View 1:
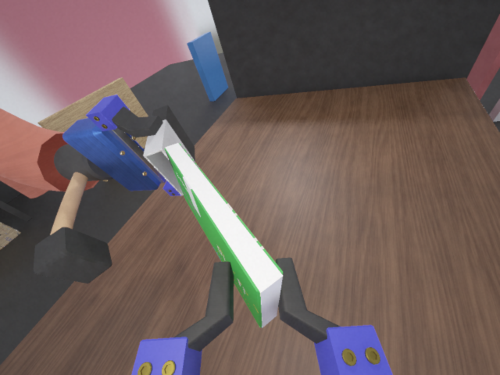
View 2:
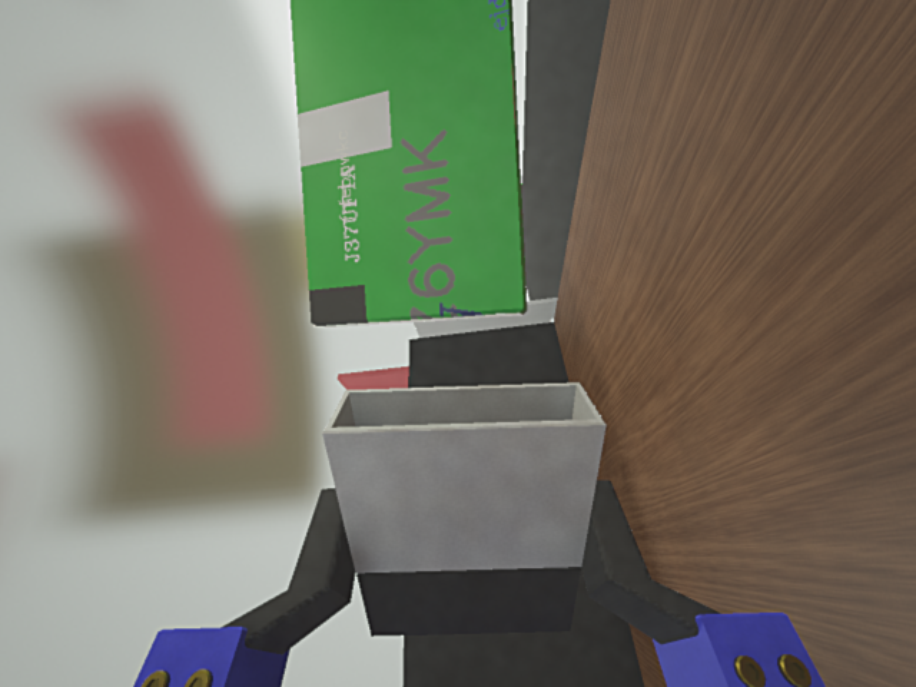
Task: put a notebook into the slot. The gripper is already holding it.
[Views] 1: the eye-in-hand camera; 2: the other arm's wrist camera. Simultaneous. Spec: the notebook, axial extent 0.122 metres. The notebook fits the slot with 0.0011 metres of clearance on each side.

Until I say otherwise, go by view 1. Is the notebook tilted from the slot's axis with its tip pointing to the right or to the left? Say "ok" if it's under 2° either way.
left
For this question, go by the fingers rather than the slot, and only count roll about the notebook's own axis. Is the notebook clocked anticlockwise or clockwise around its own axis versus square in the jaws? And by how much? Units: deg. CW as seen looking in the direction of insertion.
anticlockwise, 1.1°
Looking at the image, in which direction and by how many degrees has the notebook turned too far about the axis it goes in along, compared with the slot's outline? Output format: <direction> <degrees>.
clockwise 14.8
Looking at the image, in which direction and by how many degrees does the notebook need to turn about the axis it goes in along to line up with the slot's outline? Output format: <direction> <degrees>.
counterclockwise 14.8
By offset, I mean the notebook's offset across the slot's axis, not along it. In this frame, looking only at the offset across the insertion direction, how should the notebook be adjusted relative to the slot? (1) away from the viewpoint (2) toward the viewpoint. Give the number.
1
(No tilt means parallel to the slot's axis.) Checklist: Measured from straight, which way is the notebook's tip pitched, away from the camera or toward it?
The tip is pitched 13.8° away from the camera.
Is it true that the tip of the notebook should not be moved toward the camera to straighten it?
No
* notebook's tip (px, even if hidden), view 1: (182, 173)
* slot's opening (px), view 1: (173, 175)
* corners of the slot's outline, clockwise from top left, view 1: (145, 156), (161, 151), (194, 190), (182, 194)
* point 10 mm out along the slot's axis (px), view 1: (172, 183)
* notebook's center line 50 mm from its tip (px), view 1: (206, 210)
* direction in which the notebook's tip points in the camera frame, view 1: [-0.55, -0.55, 0.63]
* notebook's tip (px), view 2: (417, 321)
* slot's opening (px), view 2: (462, 404)
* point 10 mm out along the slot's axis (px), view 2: (461, 367)
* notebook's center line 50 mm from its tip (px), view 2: (406, 127)
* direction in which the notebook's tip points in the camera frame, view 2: [0.05, 1.00, 0.03]
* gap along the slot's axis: 15.3 mm
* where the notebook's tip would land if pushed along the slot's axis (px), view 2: (421, 372)
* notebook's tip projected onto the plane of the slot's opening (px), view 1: (182, 162)
